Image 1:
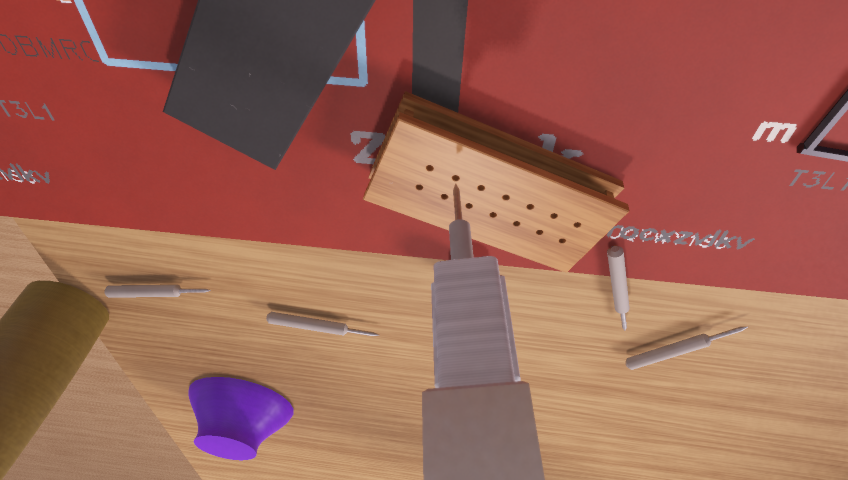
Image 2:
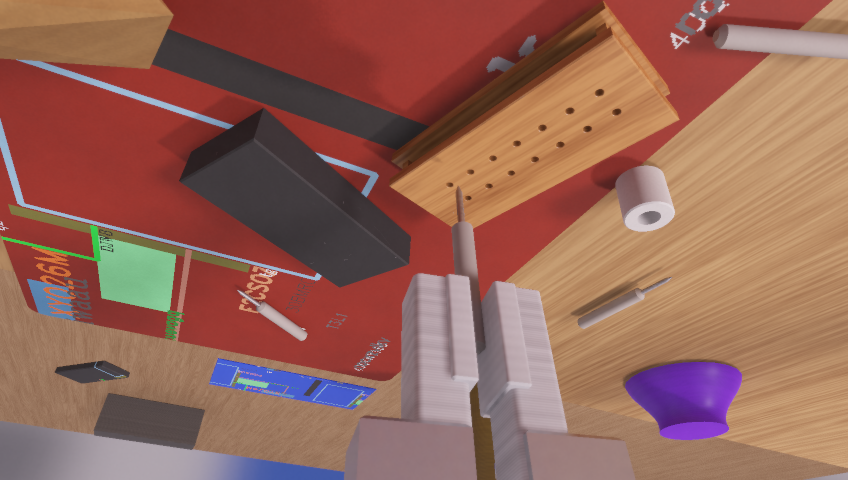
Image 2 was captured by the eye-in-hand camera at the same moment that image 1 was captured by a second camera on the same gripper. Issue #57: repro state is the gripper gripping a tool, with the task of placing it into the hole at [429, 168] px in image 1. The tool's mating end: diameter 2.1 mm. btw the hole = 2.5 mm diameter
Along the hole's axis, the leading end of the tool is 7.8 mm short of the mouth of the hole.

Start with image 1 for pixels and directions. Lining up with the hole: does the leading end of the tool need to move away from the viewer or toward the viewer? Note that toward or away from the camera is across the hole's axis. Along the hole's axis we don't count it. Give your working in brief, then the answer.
Image 1: tip at (455, 183), hole at (429, 168)
Image 2: tip at (458, 185), hole at (449, 185)
Let g be the gap along the axis, d the offset away from image 1's camera, and s the offset to the right in image 1
s ≈ 8.8 mm
In image 1 it looks 3.4 mm out along the axis: 0.64 g + 0.77 d - 0.03 s = 3.4
In image 2 it looks 2.7 mm across the axis (right is positive): 0.88 d + 0.48 s = 2.7
Solving: g = 7.8 mm, d = -1.7 mm
Final answer: away
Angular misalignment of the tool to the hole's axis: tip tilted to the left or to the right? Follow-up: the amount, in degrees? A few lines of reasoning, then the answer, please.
Tip at (455, 183)
20 mm back along its center line: (459, 230)
If it were straight, that would be at (451, 229)
The difference has a component of 8.8 px to the right
At about 3.5 px/mm, that's 8.8 / 3.5 = 2.5 mm
Its back end leans asin(2.5 / 20) = 7° that way, so its tip points to the left
Final answer: 7° left
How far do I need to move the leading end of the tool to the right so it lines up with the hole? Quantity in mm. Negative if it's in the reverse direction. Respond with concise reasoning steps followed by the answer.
Tip at (455, 183), hole at (429, 168)
Gap along the axis ≈ 7.8 mm
Pushed straight in, it lands at (457, 167)
Its miss has a component of 27.3 px to the right
Scale that way ≈ 3.1 px/mm
Offset = 27.3 / 3.1 = 8.8 mm
Final answer: -8.8
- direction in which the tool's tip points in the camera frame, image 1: [-0.02, -0.75, 0.67]
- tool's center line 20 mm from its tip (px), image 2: (462, 232)
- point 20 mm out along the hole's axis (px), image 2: (448, 233)
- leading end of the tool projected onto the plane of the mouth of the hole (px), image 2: (458, 167)
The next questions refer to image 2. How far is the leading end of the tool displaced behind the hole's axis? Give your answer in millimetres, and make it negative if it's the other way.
-8.5
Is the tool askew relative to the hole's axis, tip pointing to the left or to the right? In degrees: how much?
4° left
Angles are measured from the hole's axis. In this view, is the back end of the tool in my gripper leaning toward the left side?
No
